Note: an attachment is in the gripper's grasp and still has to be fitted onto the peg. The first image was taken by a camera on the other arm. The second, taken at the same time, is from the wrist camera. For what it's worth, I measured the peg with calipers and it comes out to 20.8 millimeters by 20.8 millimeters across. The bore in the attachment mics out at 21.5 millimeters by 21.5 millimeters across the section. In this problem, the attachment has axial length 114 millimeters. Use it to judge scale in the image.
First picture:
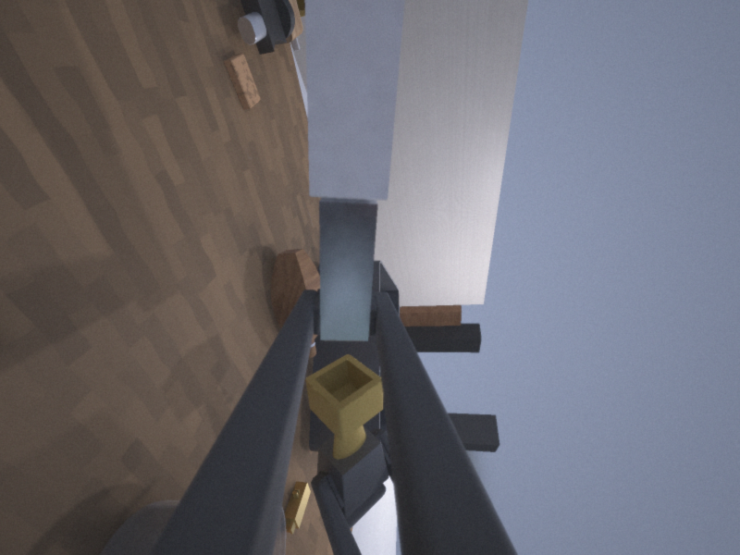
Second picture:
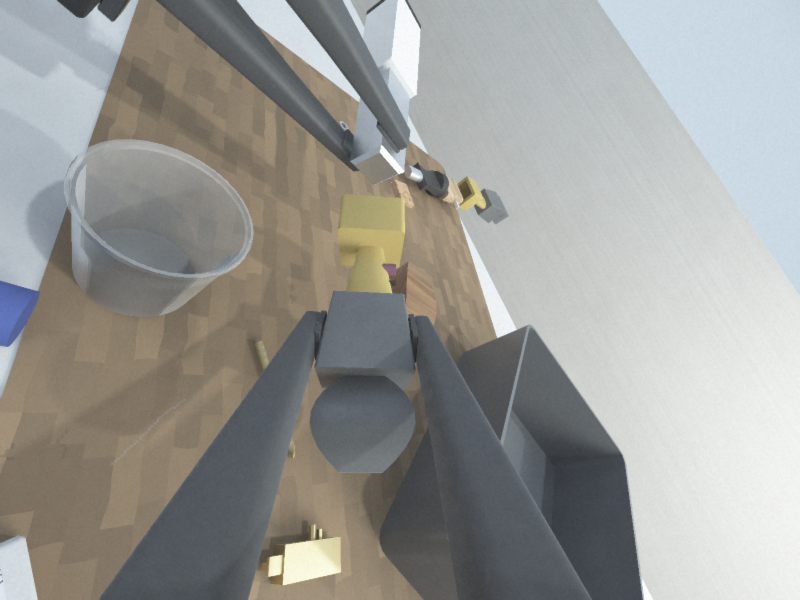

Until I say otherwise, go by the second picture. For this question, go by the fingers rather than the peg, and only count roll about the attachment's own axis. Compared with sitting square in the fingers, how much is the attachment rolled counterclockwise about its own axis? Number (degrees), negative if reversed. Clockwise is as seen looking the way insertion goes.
0

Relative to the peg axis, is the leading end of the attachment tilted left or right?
Left

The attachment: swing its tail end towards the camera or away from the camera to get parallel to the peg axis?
Away

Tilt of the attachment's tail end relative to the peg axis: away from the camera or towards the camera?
Towards

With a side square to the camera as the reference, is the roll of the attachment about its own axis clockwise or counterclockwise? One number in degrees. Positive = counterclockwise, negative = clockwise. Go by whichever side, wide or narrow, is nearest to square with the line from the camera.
0
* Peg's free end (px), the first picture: (344, 329)
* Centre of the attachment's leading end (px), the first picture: (343, 379)
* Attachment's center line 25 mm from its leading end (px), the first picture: (346, 414)
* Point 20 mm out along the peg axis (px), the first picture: (343, 362)
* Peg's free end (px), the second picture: (377, 169)
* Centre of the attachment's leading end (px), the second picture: (372, 217)
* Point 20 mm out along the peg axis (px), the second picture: (373, 199)
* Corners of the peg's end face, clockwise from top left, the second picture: (354, 165), (380, 152), (398, 173), (374, 184)
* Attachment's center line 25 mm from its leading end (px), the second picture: (370, 258)
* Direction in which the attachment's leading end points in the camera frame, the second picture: [0.00, -0.88, 0.48]
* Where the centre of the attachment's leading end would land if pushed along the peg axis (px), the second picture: (377, 169)
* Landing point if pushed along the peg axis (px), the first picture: (345, 329)
